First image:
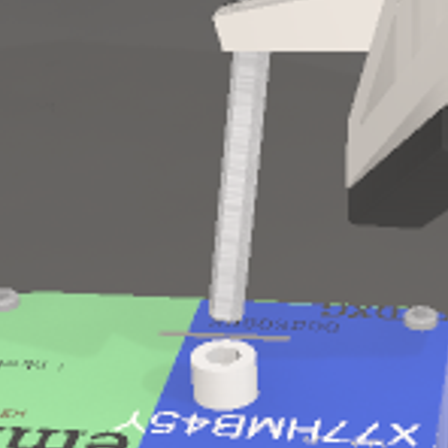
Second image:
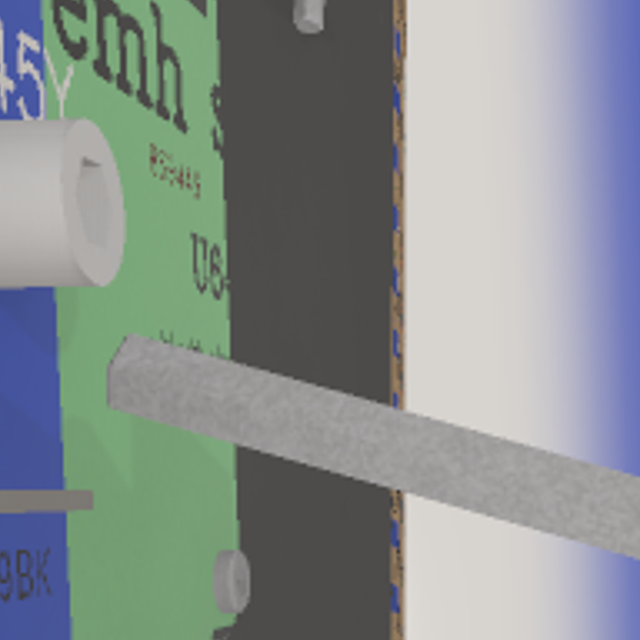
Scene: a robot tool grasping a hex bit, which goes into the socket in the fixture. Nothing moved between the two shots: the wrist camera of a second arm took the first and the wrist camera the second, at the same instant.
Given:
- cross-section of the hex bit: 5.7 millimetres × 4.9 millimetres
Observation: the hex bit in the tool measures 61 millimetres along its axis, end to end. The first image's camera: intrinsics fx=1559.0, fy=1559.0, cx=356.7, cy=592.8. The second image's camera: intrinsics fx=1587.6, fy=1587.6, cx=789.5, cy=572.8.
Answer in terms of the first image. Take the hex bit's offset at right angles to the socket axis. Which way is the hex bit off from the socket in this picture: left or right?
right

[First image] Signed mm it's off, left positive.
-0.8 mm

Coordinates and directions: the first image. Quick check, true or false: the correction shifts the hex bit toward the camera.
True

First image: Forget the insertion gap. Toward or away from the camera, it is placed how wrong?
Too far away from the camera

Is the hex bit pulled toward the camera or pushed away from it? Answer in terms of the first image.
pushed

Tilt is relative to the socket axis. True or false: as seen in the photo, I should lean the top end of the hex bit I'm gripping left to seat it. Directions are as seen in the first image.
True

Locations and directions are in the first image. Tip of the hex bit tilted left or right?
Left

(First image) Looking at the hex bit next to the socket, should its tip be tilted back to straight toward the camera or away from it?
Its tip should be tilted back away from the camera.
